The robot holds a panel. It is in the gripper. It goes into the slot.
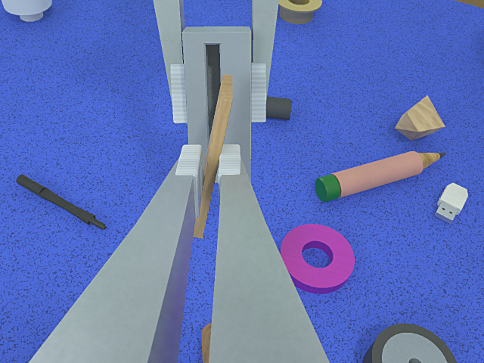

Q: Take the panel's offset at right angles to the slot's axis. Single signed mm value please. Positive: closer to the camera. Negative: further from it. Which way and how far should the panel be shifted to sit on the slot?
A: 9

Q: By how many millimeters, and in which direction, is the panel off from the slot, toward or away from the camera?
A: 9 mm away from the camera

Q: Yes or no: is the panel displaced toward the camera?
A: No

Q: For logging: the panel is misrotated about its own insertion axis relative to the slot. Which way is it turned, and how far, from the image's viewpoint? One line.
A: clockwise 13 degrees

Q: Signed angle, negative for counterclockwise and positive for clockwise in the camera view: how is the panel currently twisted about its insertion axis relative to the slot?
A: 13°

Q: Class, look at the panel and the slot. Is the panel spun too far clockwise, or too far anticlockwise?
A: clockwise

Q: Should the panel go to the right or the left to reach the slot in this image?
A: The left

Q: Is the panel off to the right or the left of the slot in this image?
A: The right

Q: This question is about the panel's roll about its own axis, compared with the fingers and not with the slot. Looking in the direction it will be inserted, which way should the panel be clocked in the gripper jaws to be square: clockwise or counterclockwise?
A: Counterclockwise

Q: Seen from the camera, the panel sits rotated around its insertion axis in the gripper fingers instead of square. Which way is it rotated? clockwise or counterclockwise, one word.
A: clockwise
